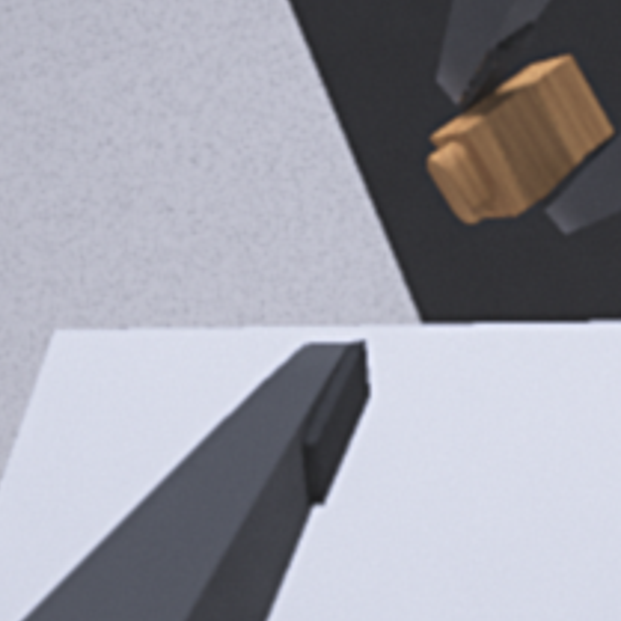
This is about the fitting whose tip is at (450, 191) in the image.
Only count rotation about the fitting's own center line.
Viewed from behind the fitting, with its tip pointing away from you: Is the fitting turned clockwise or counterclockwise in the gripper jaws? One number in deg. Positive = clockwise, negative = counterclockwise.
-19
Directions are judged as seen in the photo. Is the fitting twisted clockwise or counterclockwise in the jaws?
Clockwise
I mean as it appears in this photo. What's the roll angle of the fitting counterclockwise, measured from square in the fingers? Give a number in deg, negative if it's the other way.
-19
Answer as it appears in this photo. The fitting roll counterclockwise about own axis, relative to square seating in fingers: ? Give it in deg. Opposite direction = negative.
-19
